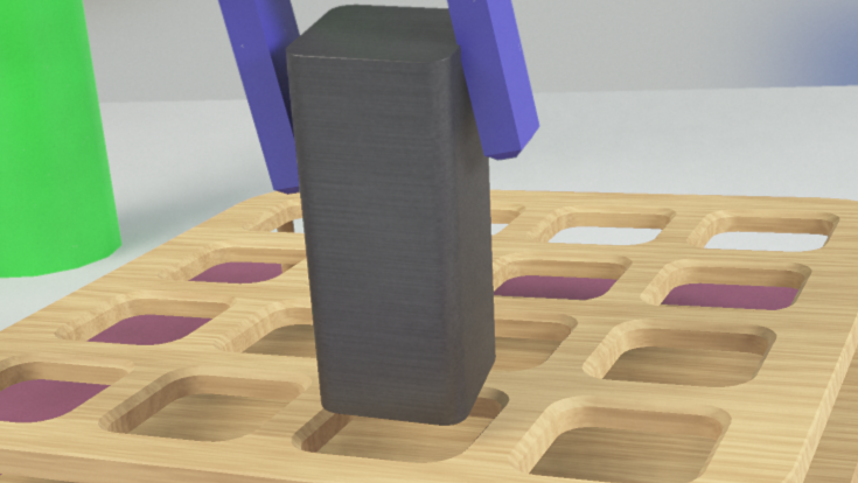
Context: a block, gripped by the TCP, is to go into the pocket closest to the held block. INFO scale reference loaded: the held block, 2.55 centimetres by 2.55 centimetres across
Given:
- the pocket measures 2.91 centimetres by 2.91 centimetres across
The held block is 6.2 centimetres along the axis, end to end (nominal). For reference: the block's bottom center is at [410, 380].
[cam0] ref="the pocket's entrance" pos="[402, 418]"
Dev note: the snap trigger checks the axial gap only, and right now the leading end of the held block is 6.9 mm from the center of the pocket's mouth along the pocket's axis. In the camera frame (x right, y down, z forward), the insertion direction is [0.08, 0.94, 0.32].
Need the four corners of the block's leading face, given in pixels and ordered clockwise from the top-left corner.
[363, 336], [500, 350], [462, 428], [314, 411]
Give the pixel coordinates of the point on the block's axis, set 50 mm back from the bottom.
[392, 105]
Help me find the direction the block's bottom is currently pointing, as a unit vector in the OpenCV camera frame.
[0.04, 0.88, 0.47]
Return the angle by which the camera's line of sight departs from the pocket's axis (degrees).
67°
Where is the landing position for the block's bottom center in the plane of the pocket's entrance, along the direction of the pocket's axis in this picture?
[414, 417]
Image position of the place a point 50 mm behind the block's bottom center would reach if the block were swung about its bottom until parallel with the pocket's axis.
[381, 91]
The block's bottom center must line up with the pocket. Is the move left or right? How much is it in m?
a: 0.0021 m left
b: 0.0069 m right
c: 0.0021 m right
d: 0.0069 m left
a
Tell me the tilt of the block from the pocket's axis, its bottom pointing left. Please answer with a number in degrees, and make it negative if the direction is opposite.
2
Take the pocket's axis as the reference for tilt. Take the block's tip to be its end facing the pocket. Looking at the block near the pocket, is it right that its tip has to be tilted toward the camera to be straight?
Yes
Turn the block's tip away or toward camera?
toward
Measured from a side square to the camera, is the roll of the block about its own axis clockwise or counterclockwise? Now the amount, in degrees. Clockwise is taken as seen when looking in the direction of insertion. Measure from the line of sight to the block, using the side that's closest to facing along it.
Clockwise, 19°
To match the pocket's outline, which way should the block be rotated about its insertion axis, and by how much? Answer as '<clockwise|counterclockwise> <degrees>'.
clockwise 6
